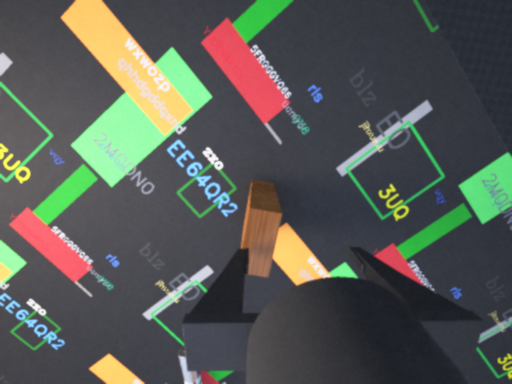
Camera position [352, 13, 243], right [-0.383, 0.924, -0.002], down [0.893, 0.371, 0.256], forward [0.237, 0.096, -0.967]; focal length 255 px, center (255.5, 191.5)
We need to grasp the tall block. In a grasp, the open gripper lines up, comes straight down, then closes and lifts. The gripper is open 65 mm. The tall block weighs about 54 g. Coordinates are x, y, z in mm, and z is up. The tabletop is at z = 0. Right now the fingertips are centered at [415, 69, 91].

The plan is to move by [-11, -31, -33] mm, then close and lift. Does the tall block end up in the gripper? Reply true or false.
true

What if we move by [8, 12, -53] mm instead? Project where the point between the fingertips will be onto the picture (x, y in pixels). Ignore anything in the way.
[297, 234]

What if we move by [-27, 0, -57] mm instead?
[301, 191]
